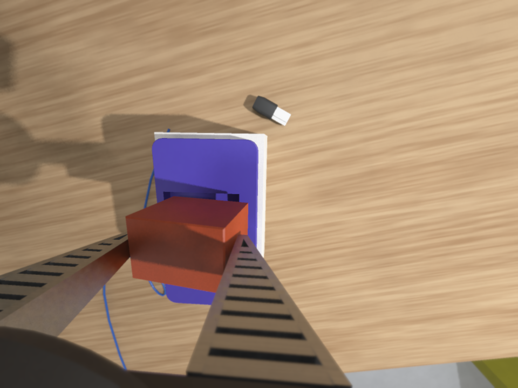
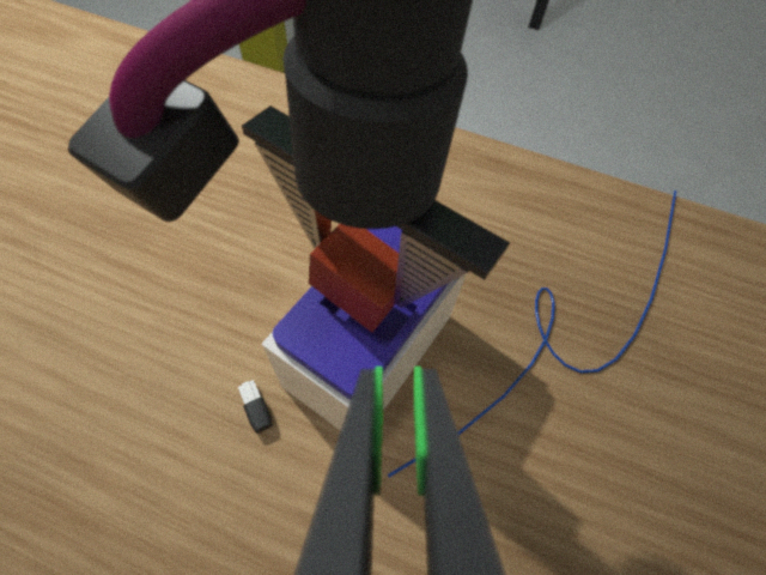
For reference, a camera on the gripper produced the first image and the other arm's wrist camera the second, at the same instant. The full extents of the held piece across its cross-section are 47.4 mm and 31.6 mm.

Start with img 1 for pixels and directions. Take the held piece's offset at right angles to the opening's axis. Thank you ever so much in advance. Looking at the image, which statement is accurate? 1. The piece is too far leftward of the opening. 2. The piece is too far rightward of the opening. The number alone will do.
2

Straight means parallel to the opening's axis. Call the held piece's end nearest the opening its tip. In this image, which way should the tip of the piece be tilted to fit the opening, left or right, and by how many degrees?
Left, 8 degrees

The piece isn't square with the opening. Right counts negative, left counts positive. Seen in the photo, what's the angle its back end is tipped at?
8°

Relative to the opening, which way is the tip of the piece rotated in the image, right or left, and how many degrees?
Right, 8 degrees
